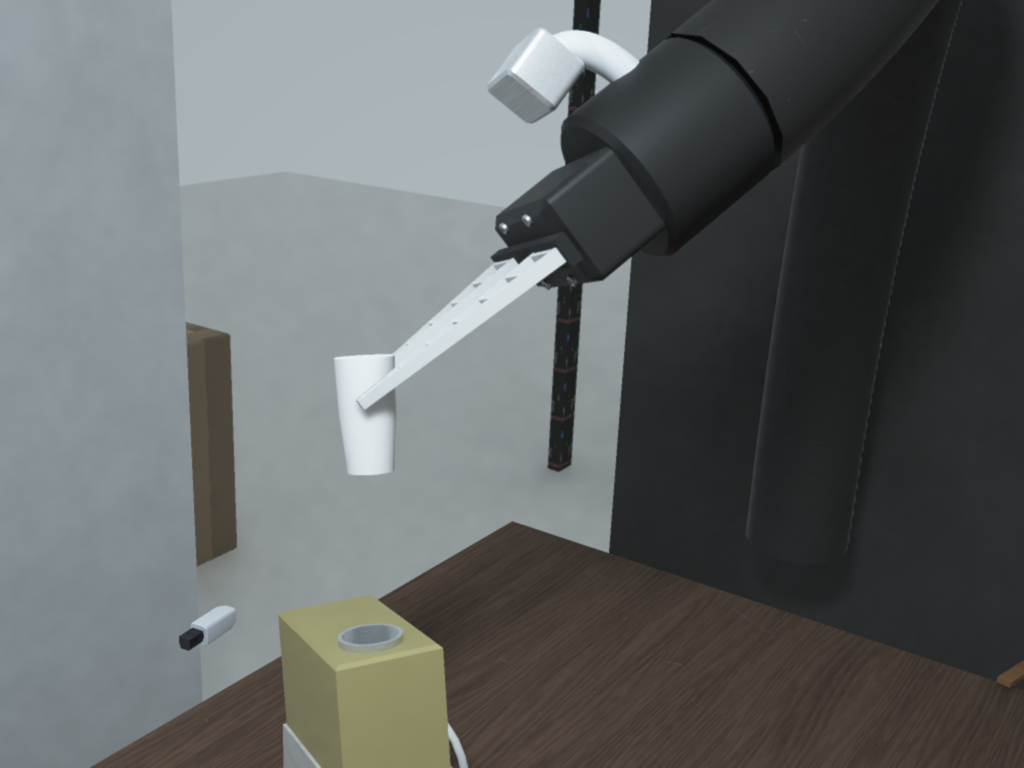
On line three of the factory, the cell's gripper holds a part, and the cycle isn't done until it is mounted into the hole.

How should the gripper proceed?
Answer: Tilt the part's back end 3° closer to the camera, pivoting on its leading end. Shift the part 4.7 mm left. Then slide it straight in.
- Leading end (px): [371, 471]
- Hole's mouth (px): [370, 634]
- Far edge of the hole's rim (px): [369, 625]
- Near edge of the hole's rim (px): [370, 643]
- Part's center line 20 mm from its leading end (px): [368, 420]
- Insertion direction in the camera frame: [0.05, 0.99, 0.13]
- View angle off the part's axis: 82°
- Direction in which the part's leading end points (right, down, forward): [0.05, 1.00, 0.08]
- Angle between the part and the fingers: 55°
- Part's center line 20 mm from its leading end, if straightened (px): [367, 420]
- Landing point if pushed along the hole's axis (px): [382, 633]
